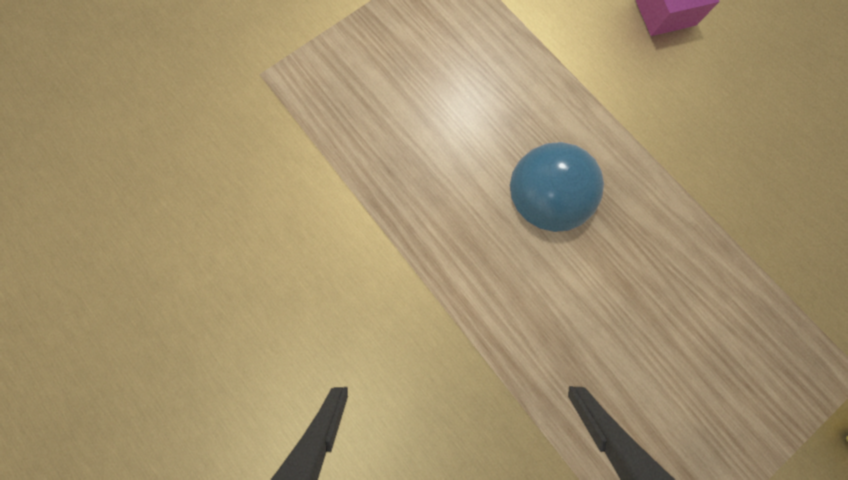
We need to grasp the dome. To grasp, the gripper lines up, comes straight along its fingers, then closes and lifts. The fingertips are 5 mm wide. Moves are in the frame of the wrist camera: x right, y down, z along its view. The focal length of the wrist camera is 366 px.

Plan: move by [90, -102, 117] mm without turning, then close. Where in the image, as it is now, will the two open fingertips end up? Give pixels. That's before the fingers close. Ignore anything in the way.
[504, 185] and [627, 184]

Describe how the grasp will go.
It slips out of the fingers as they lift.
